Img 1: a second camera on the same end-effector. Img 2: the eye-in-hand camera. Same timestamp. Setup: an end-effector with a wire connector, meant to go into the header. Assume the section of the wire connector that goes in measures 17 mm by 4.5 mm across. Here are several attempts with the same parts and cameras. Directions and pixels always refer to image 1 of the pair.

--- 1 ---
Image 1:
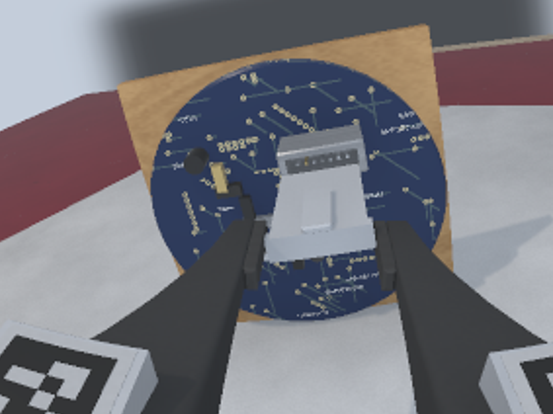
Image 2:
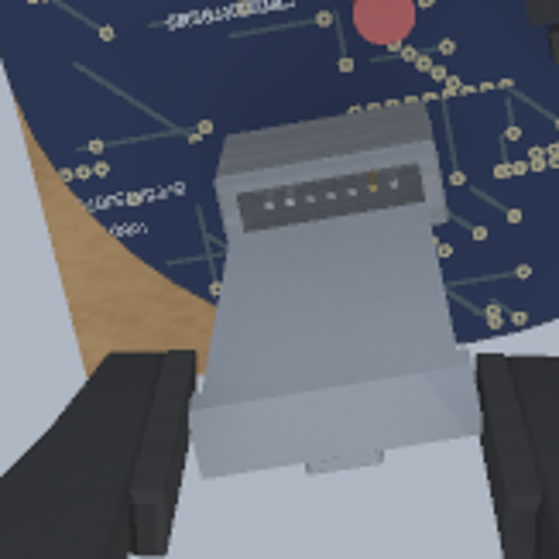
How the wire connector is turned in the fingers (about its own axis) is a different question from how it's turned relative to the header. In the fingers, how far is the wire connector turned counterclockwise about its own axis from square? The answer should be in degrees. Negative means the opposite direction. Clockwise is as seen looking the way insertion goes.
11

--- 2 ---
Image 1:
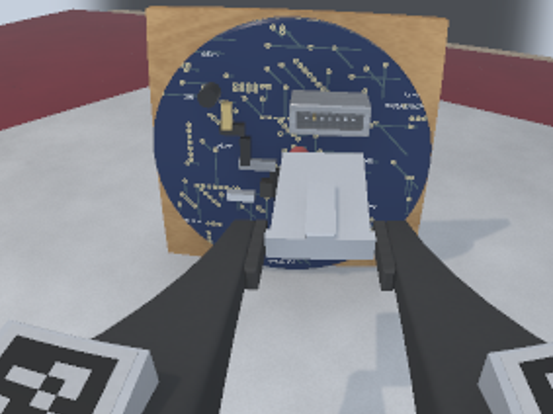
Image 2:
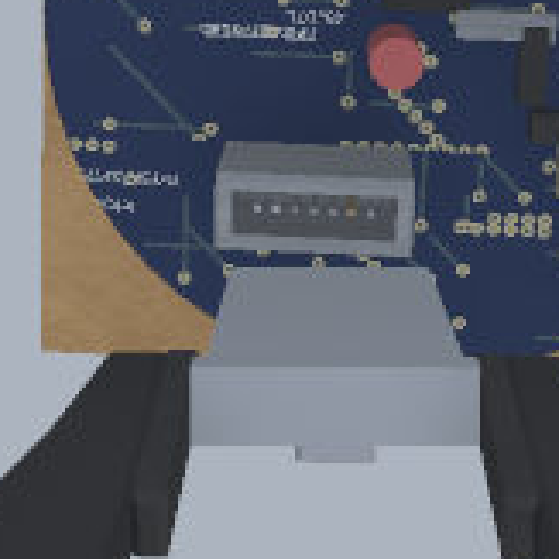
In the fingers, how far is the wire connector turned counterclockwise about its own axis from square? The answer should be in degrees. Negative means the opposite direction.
0

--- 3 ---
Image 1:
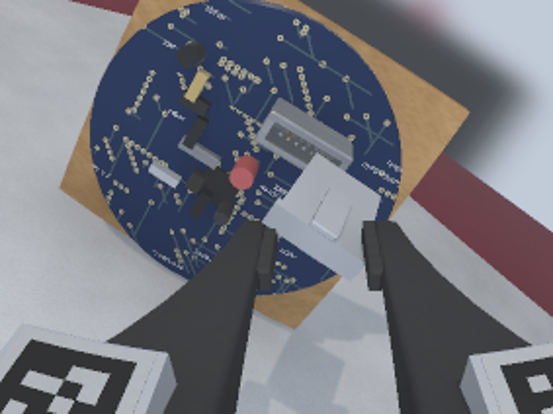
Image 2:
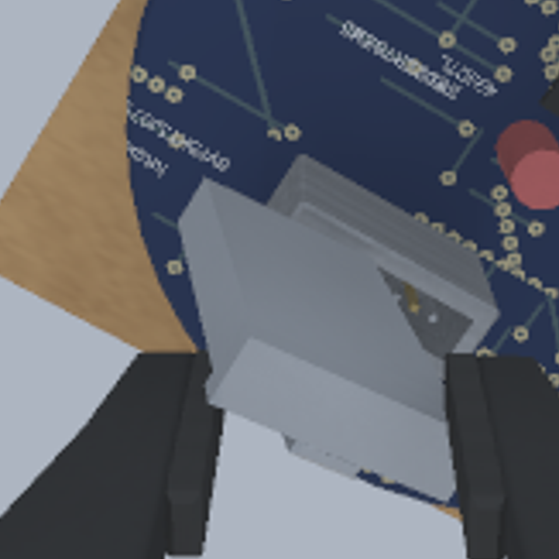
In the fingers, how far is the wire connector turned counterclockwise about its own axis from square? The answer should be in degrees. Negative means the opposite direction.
-32

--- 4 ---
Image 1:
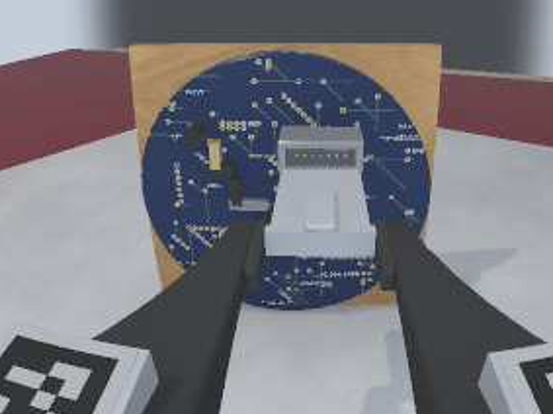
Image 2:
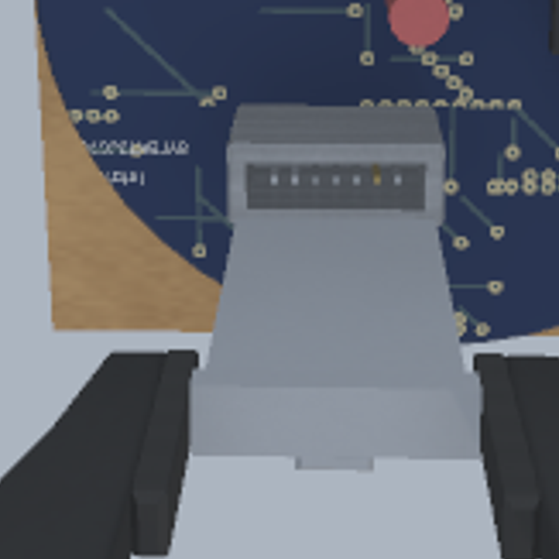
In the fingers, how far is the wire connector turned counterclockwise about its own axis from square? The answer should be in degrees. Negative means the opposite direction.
0

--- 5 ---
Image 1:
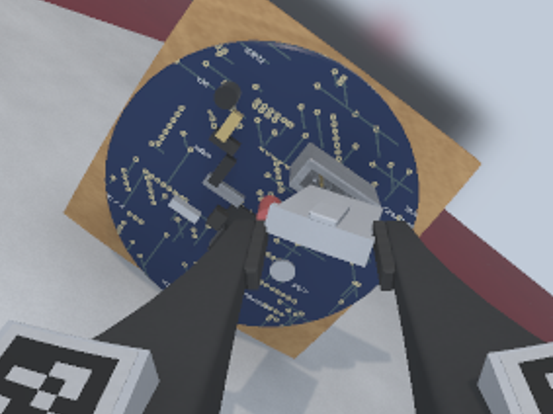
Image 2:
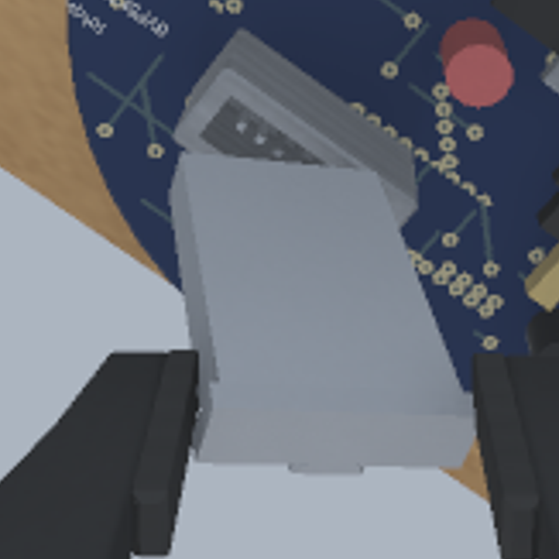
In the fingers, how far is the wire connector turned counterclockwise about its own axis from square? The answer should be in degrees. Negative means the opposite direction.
-16

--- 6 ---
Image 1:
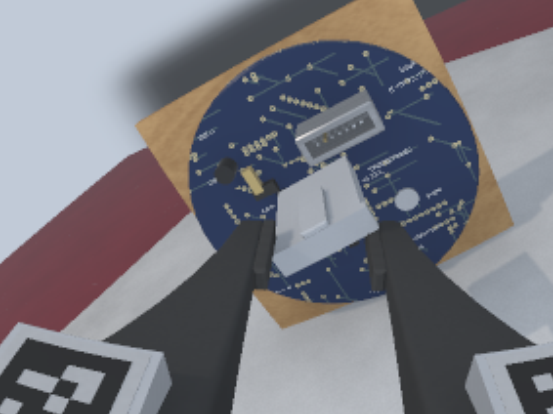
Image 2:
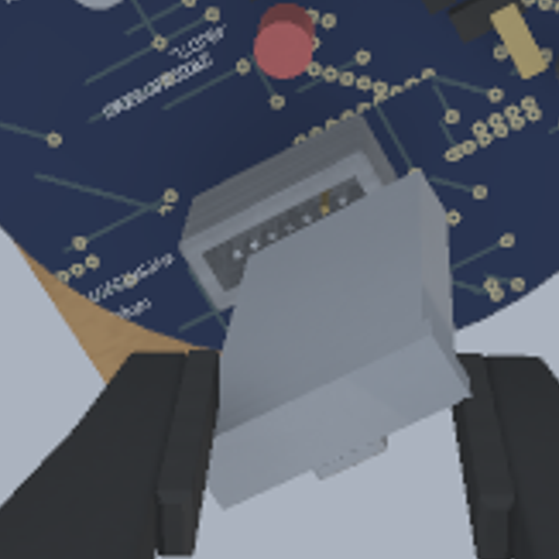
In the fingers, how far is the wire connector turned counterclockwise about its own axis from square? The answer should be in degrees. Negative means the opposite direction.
31
